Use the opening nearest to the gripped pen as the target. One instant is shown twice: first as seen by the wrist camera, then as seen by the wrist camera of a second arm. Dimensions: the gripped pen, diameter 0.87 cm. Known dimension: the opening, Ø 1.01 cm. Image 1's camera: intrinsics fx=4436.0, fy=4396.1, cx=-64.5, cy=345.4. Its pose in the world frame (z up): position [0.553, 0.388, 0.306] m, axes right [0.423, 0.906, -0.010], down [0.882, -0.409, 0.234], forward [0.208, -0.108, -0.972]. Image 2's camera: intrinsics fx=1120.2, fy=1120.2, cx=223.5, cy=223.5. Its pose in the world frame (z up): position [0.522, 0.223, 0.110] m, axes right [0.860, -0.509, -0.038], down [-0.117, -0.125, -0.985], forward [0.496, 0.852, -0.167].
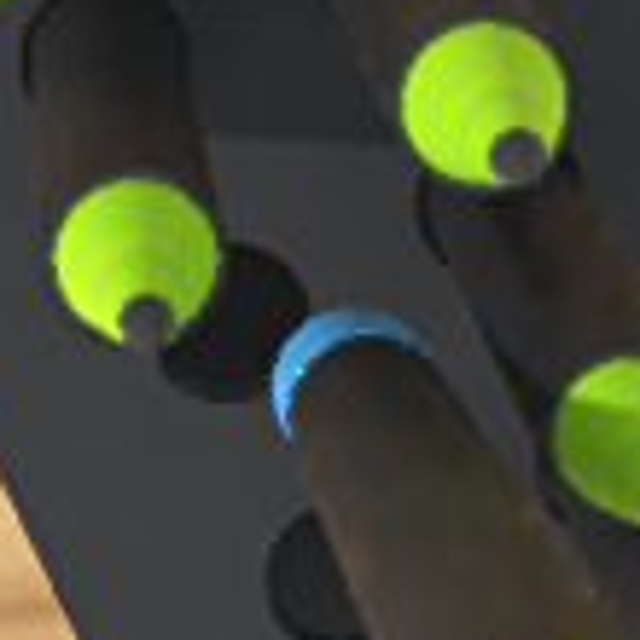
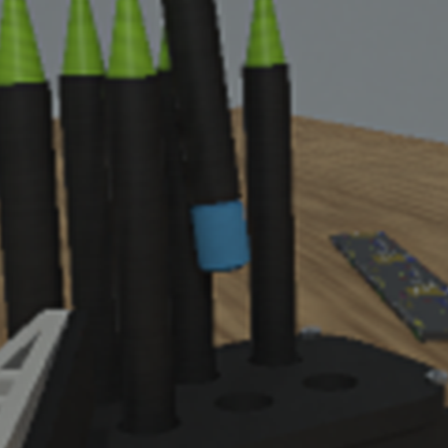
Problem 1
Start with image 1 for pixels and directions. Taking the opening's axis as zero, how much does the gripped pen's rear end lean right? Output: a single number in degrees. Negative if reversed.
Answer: 0
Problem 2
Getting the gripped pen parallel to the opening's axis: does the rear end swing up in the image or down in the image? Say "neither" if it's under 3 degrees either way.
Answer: down
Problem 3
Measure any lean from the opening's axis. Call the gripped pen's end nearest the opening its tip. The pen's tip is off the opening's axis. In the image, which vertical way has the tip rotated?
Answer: Down
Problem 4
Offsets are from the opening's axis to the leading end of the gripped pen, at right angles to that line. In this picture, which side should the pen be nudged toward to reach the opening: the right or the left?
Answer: It should be nudged toward the left.
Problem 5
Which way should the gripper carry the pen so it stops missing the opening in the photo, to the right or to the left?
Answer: It should carry it to the left.
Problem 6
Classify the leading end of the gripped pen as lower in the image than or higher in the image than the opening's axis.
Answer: higher
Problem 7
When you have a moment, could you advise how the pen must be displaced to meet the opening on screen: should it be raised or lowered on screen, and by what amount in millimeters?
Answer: Lowered, 1.7 mm
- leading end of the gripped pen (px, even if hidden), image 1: [351, 384]
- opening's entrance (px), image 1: [228, 323]
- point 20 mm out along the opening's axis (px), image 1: [247, 406]
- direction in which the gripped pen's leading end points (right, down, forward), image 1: [0.01, -0.14, 0.99]
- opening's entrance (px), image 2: [243, 401]
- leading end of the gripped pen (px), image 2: [225, 267]
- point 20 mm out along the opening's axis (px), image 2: [239, 284]
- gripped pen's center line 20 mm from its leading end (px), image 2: [209, 150]
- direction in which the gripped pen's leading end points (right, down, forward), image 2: [0.14, 0.97, 0.18]
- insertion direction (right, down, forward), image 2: [0.04, 0.99, 0.17]
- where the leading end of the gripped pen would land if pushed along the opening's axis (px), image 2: [230, 392]
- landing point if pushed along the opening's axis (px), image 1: [322, 296]
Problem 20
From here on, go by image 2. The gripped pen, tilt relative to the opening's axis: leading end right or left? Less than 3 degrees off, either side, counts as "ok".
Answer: right
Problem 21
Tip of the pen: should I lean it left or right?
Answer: Left.
